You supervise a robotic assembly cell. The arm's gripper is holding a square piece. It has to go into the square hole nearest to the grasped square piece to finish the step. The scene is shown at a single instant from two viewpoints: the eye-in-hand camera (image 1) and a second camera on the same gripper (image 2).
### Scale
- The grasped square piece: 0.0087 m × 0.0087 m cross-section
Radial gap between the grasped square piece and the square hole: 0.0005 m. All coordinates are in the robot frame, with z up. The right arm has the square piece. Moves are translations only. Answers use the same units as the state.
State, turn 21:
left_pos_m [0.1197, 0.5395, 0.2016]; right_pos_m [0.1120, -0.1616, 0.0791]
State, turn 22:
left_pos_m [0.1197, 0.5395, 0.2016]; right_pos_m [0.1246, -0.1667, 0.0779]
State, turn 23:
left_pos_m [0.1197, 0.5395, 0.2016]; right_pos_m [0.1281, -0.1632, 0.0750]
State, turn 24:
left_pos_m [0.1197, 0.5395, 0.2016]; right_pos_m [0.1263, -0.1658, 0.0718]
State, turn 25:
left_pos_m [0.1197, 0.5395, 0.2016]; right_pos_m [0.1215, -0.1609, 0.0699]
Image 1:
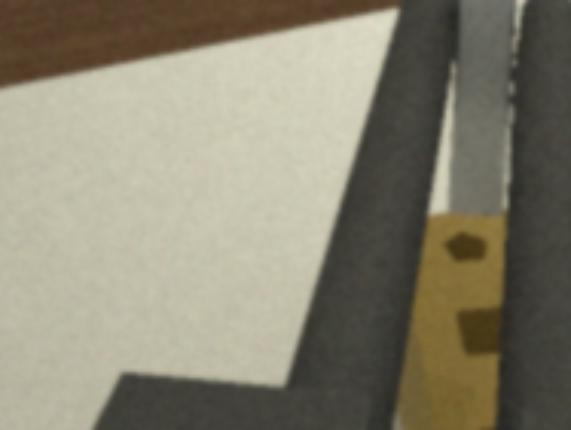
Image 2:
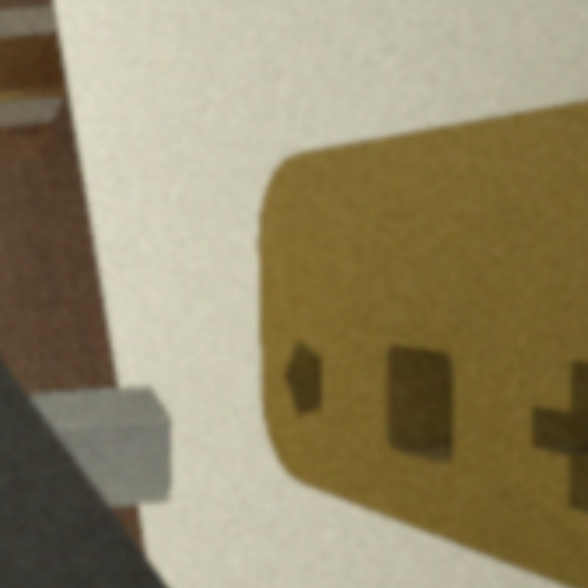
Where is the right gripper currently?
[0.1215, -0.1609, 0.0699]
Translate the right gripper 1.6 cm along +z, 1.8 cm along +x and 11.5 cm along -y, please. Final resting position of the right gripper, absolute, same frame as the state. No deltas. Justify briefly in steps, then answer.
Now at [0.1215, -0.1609, 0.0699]
Move by [0.0180, -0.1150, 0.0160]
x: 0.1215 + 0.0180 = 0.1395
y: -0.1609 - 0.1150 = -0.2759
z: 0.0699 + 0.0160 = 0.0859
Final answer: [0.1395, -0.2759, 0.0859]
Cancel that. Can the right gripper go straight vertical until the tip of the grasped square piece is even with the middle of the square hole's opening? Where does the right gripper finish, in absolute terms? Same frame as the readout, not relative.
[0.1215, -0.1609, 0.0499]
